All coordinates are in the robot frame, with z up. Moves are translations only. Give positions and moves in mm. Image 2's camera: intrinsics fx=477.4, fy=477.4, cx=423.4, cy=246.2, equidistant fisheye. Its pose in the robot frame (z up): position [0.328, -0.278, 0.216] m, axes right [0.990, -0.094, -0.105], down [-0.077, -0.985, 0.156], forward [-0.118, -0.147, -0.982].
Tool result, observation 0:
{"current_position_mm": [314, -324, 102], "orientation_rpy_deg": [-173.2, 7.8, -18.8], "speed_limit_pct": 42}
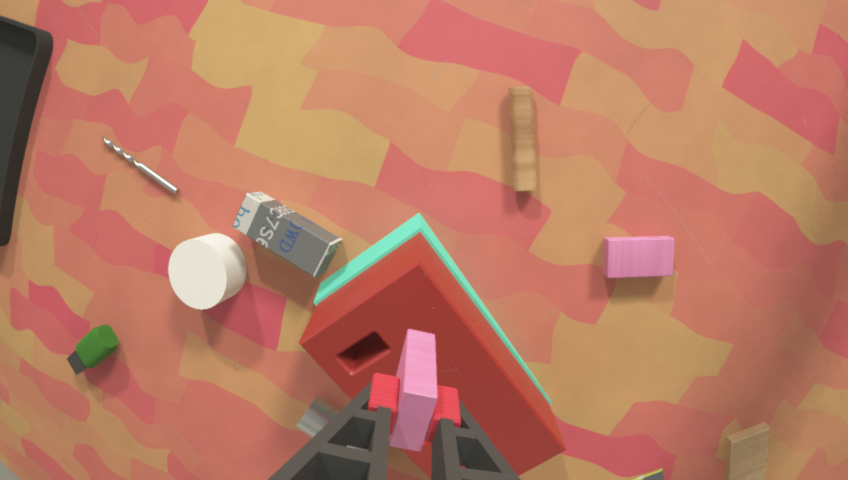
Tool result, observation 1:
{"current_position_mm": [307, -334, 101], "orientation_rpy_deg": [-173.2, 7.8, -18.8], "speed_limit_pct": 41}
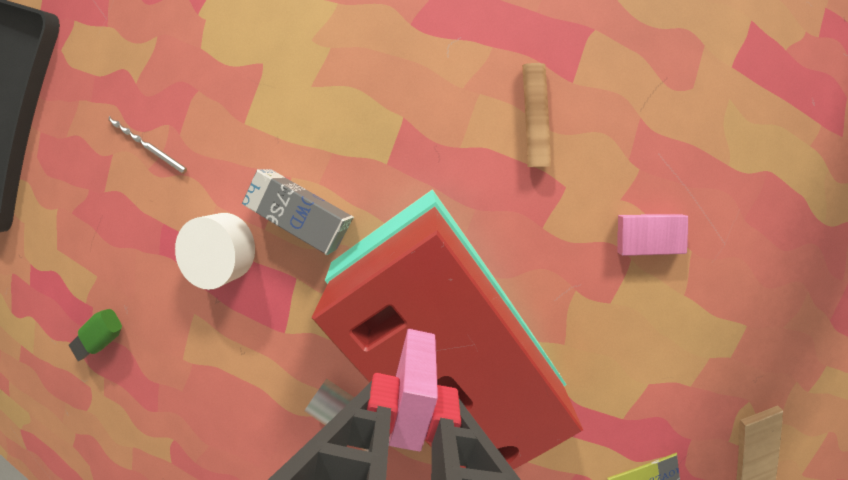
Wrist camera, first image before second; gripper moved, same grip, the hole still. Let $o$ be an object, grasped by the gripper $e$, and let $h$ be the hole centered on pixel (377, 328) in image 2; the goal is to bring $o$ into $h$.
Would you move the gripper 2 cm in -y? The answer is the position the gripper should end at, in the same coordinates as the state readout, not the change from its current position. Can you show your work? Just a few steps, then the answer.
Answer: Now at [307, -334, 101]
Move by [0, -20, 0]
x: 307 + 0 = 307
y: -334 - 20 = -354
z: 101 + 0 = 101
Answer: [307, -354, 101]
